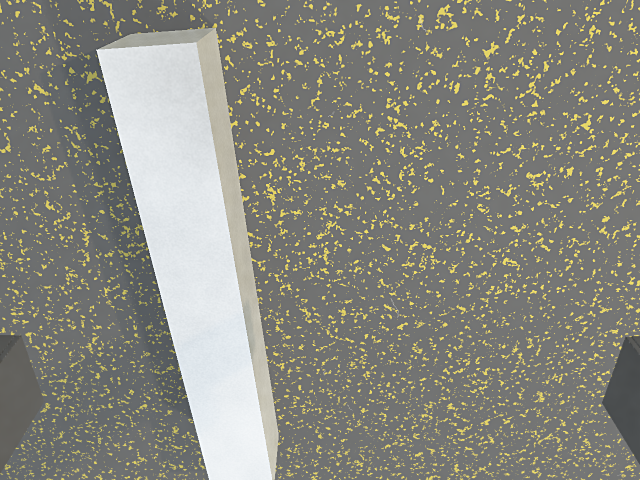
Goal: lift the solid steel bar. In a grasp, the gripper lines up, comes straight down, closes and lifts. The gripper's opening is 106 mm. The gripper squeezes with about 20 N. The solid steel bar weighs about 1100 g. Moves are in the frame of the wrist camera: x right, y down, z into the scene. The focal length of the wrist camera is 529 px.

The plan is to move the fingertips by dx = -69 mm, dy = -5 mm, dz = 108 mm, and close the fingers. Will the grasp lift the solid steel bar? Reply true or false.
true

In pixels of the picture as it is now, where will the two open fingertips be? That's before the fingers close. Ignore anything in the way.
(5, 287) and (279, 287)
